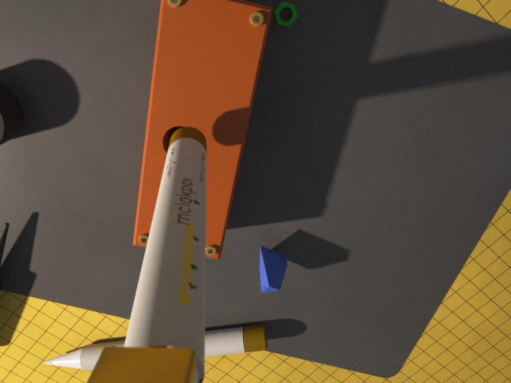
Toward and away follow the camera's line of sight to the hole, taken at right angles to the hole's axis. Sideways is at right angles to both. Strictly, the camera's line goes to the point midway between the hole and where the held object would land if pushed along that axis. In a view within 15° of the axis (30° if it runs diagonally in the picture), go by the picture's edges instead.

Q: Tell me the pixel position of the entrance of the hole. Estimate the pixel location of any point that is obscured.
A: [180, 143]
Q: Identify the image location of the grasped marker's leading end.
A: [188, 143]
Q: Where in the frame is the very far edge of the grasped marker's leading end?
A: [182, 156]
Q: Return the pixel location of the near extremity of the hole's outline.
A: [187, 127]
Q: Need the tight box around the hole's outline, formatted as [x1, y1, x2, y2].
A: [162, 126, 198, 160]
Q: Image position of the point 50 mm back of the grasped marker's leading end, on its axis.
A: [182, 200]
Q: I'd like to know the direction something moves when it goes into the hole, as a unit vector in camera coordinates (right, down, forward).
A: [-0.03, -0.39, 0.92]
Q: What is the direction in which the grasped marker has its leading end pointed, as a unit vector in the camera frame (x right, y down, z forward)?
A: [-0.11, -0.46, 0.88]
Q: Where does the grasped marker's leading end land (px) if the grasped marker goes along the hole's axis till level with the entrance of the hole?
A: [190, 137]
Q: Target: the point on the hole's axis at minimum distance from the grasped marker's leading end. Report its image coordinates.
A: [177, 149]
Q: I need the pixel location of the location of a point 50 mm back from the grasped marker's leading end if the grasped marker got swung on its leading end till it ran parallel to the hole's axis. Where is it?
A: [169, 189]
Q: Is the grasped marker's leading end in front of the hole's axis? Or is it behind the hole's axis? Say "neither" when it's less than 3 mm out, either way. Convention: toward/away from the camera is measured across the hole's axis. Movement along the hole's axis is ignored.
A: In front
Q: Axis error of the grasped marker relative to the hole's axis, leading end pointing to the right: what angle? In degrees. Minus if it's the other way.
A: -6
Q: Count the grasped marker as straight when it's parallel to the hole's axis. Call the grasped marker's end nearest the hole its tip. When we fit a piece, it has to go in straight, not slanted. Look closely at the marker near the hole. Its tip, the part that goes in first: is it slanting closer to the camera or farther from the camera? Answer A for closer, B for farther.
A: A
